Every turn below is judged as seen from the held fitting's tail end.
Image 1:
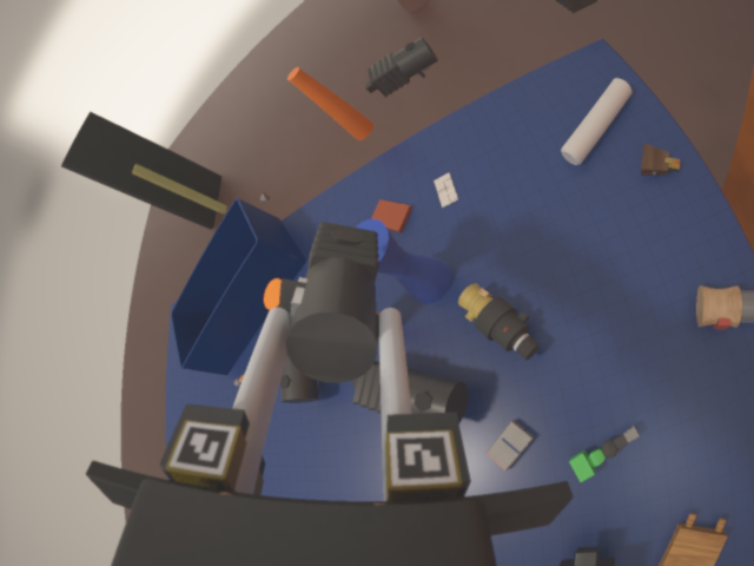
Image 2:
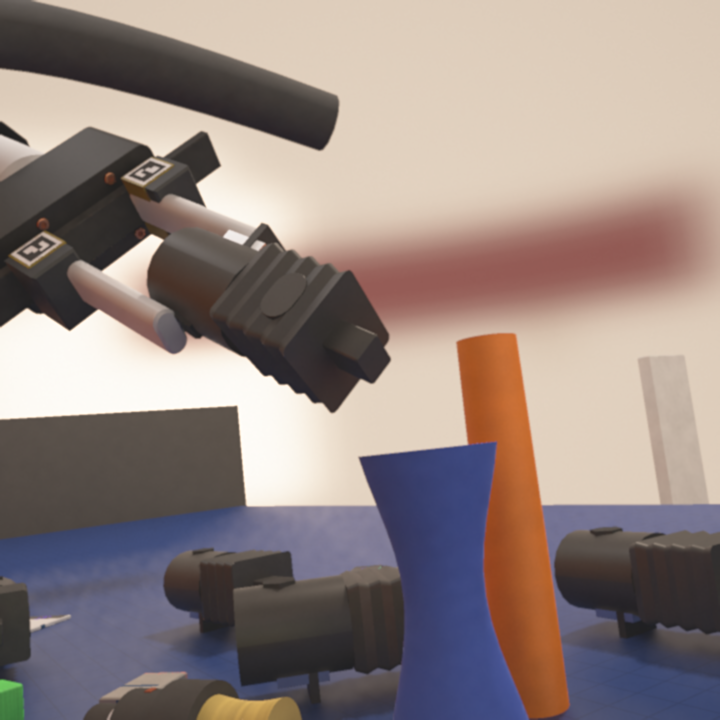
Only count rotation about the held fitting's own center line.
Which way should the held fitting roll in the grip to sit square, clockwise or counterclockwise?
counterclockwise
